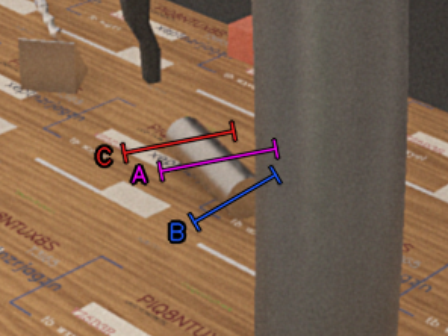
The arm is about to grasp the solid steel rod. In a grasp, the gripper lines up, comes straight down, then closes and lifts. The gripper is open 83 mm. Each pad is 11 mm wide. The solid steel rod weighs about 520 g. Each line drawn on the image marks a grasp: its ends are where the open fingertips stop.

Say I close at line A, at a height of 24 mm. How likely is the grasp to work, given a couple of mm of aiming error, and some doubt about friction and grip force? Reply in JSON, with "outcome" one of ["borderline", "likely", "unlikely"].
{"outcome": "unlikely"}
